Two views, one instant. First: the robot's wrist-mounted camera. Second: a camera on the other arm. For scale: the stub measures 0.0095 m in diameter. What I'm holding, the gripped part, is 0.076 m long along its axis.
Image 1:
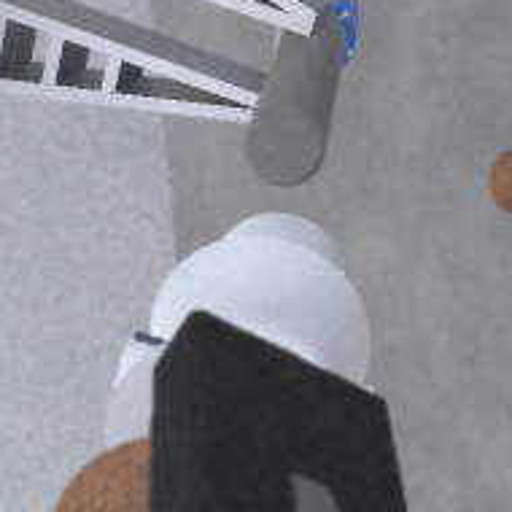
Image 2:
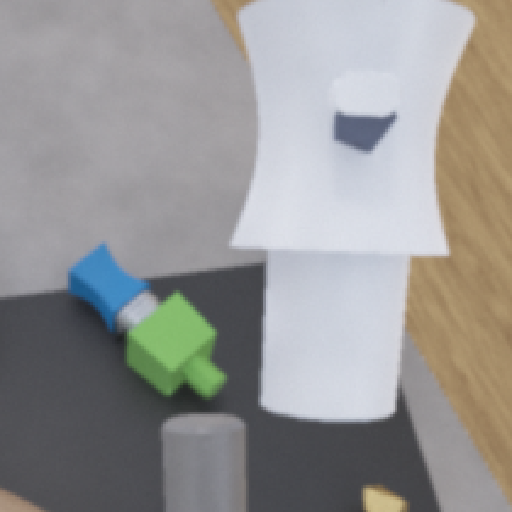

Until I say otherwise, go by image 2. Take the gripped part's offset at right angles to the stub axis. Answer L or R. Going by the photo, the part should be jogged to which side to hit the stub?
L
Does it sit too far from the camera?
Yes.
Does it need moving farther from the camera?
No.
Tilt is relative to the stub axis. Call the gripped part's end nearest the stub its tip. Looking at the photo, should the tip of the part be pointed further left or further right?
It should be pointed further right.
